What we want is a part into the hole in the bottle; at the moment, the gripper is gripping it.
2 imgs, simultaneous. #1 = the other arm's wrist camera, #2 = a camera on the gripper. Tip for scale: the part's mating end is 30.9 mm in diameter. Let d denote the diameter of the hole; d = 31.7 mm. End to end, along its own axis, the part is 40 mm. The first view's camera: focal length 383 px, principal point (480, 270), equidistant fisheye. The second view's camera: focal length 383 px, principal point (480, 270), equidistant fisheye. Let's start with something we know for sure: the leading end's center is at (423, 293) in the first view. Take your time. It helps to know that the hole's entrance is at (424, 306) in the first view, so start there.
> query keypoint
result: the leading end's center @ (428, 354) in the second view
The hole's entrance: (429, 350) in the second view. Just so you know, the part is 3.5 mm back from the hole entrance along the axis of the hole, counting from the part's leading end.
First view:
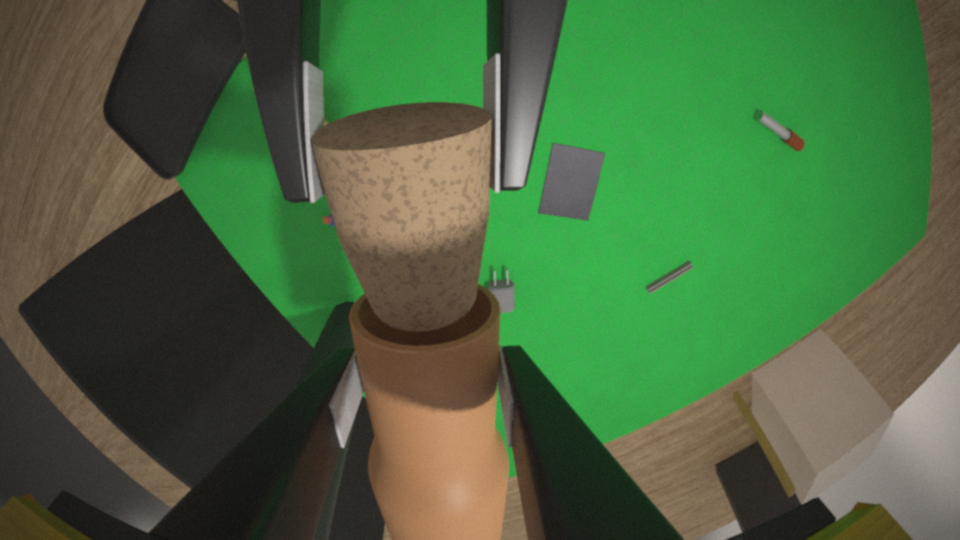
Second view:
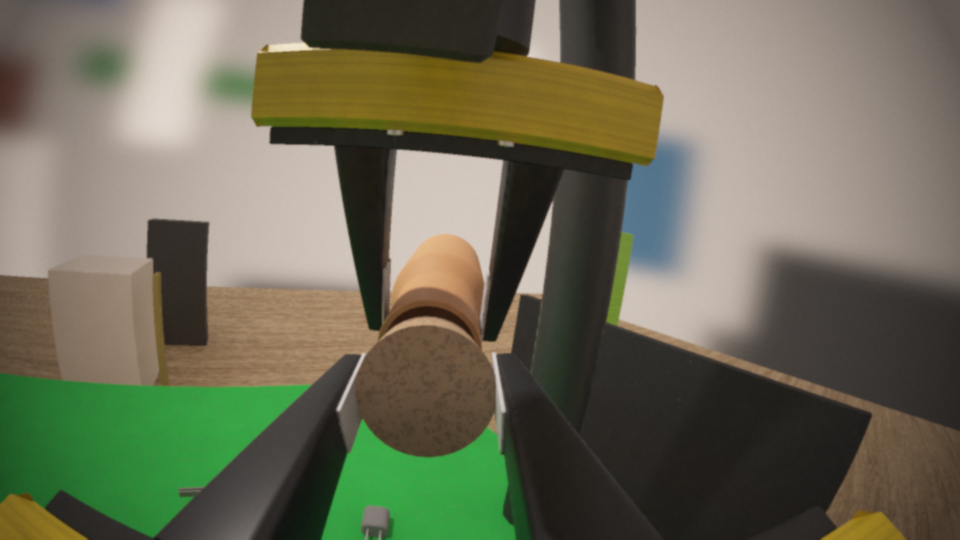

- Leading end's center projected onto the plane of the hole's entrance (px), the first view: (424, 306)
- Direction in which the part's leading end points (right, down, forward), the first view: [0.03, 0.81, 0.59]
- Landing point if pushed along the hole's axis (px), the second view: (429, 350)
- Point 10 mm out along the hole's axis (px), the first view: (422, 267)

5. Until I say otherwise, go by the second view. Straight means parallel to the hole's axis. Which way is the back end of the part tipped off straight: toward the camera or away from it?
The back end is tipped toward the camera.
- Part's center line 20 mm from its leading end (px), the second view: (427, 371)
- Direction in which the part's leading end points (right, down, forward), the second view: [-0.12, -0.02, 0.99]

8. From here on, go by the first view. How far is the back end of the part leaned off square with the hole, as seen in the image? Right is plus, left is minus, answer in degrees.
-4°
